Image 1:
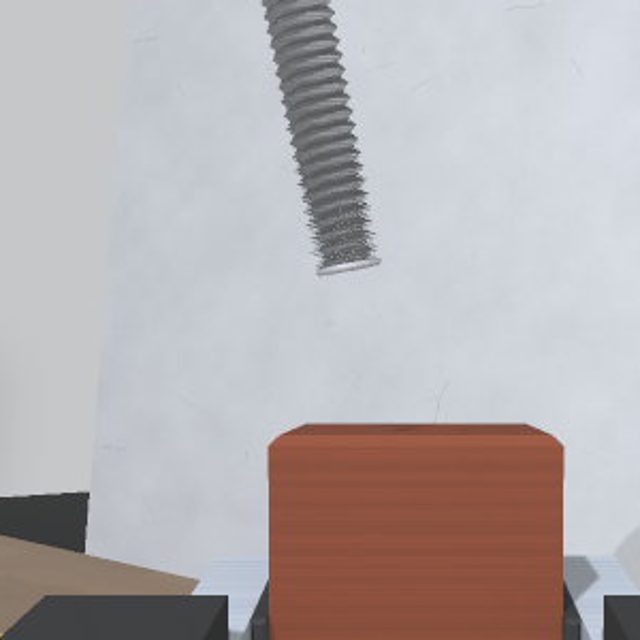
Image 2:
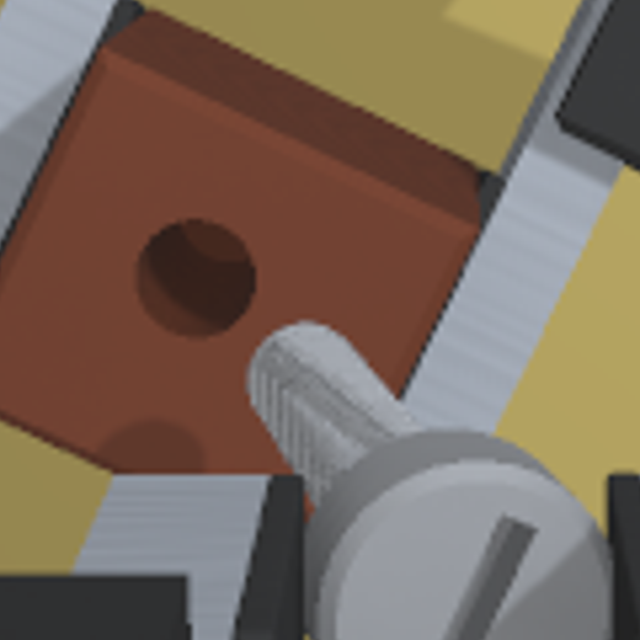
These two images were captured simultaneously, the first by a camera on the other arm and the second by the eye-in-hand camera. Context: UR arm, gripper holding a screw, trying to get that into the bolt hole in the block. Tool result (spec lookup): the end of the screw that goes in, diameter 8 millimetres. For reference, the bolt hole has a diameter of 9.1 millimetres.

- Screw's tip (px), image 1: (349, 270)
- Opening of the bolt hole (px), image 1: (432, 429)
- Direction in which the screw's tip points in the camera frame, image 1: [0.19, 0.97, 0.14]
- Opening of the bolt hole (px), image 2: (195, 278)
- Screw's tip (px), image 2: (303, 377)
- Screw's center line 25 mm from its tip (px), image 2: (368, 468)
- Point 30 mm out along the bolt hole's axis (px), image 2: (151, 364)
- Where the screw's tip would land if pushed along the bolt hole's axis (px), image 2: (316, 323)
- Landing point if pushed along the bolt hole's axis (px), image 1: (349, 429)
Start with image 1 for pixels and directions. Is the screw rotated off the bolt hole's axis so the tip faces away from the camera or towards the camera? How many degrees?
5° away
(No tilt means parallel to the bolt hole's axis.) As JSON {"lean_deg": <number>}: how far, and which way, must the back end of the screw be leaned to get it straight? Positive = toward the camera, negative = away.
{"lean_deg": -5}
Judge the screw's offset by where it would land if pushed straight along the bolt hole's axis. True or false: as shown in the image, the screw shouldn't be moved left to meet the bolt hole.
True
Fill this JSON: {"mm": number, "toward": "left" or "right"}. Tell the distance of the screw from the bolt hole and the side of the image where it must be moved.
{"mm": 9.6, "toward": "right"}
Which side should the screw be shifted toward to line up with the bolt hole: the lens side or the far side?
the far side
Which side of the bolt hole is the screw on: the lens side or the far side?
the lens side
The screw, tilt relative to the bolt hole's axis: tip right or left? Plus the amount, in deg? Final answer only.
11° right
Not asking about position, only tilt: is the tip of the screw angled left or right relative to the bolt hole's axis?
Right
